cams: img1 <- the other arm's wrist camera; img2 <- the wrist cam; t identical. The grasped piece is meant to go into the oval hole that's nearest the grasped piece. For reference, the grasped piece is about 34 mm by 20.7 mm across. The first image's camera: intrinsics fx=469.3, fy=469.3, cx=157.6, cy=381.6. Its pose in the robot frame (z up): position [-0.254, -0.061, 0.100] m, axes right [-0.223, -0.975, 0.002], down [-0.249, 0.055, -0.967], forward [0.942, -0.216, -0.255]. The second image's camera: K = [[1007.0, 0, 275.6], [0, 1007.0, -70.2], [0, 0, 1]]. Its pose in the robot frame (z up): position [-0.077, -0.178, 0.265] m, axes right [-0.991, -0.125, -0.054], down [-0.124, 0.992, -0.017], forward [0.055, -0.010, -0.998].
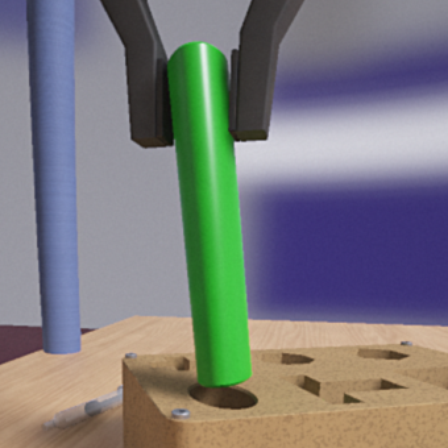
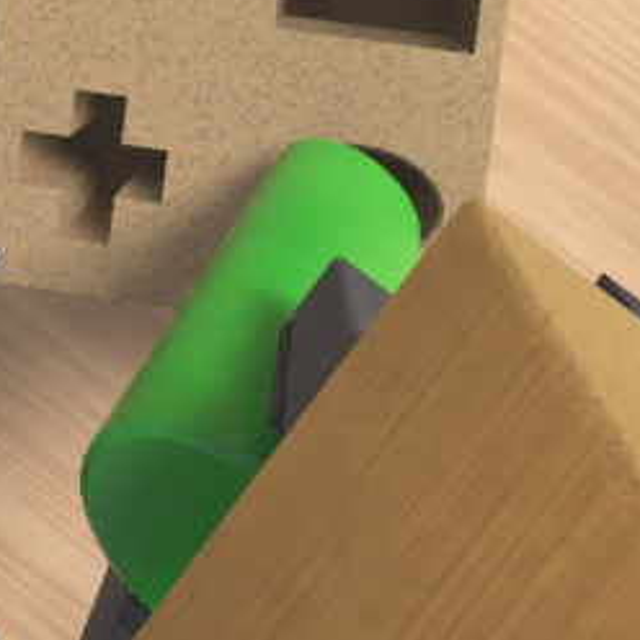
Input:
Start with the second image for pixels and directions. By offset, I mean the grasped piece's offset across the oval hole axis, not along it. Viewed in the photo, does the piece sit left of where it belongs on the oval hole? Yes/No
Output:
Yes
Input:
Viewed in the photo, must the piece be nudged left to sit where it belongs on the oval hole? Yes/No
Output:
No
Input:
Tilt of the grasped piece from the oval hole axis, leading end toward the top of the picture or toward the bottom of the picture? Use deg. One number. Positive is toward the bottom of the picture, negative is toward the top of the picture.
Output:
-4
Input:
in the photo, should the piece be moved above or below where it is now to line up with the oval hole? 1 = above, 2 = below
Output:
2
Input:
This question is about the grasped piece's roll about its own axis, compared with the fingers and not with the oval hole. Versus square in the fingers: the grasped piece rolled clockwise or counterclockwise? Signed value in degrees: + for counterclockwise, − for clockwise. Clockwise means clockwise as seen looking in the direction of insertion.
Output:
0
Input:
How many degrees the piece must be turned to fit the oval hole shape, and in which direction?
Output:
30° counterclockwise
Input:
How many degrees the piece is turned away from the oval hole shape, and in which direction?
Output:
30° clockwise
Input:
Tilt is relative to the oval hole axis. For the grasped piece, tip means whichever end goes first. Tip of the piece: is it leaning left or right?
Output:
Right.
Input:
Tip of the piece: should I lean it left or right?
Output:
Left.
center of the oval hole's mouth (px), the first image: (221, 394)
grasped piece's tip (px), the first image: (225, 379)
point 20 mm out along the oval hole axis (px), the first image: (223, 343)
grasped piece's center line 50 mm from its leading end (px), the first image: (213, 248)
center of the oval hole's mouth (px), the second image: (353, 203)
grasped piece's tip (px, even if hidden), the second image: (347, 199)
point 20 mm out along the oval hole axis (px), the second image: (355, 229)
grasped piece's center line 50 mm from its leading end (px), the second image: (313, 298)
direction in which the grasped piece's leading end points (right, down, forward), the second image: [0.18, -0.05, 0.98]
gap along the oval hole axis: 5.3 mm
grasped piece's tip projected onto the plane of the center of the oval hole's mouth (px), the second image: (347, 193)
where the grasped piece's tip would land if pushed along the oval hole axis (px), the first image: (224, 393)
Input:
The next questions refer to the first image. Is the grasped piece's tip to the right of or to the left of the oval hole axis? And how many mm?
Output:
right, 1.3 mm
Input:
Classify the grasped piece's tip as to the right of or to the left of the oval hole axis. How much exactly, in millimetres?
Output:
right, 1.3 mm
